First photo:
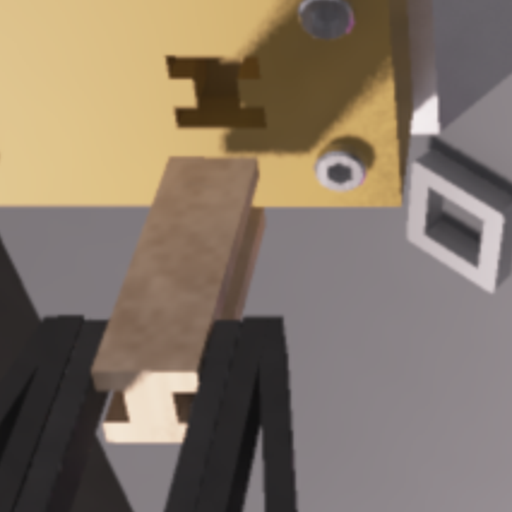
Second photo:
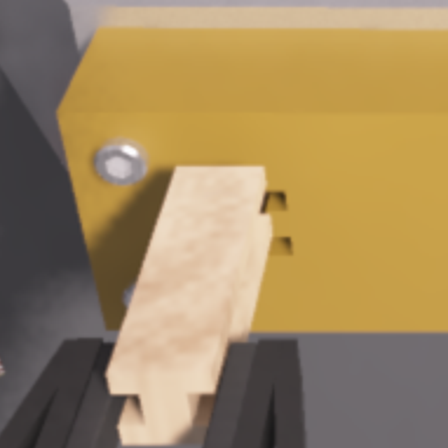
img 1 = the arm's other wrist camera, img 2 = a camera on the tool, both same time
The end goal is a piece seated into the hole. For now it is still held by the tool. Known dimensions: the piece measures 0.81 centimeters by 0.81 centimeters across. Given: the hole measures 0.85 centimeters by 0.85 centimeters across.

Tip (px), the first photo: (218, 190)
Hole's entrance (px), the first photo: (216, 93)
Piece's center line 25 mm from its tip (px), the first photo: (152, 401)
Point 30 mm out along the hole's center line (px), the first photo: (140, 332)
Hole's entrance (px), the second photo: (246, 224)
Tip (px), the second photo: (225, 200)
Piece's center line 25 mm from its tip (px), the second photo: (167, 404)
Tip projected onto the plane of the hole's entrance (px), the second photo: (235, 165)
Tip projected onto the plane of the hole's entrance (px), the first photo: (228, 155)
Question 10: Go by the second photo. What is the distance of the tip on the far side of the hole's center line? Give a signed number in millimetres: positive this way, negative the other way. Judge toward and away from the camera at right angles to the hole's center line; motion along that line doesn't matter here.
-7.0
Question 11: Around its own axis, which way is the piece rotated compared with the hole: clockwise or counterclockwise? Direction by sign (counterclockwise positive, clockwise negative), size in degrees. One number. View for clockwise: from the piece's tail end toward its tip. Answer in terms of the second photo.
0.0
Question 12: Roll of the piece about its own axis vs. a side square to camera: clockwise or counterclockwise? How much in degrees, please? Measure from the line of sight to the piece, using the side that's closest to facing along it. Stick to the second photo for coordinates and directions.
Counterclockwise, 18.5°
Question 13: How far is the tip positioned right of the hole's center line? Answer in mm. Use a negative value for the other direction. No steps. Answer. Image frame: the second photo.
-2.6
